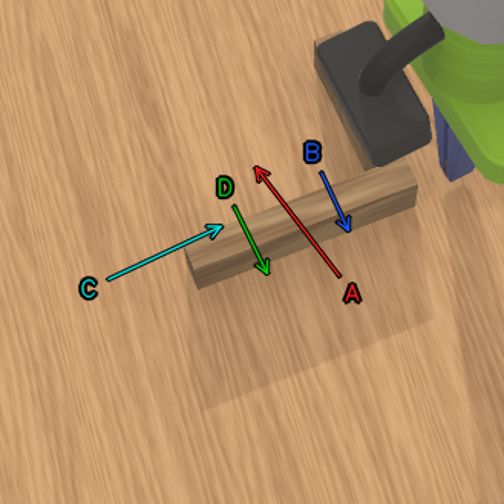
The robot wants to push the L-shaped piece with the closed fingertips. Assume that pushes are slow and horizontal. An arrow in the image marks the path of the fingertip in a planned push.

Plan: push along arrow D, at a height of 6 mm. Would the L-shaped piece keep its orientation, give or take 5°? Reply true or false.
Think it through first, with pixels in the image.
The push goes from (234, 206) to (267, 273).
In the image, it goes mostly down.
The center of mass is at (324, 176). Projected to the push's height, it's at (324, 183).
The push's line passes left of the center of mass.
Pushing down, left of the center of mass, turns it counterclockwise.
Answer: false
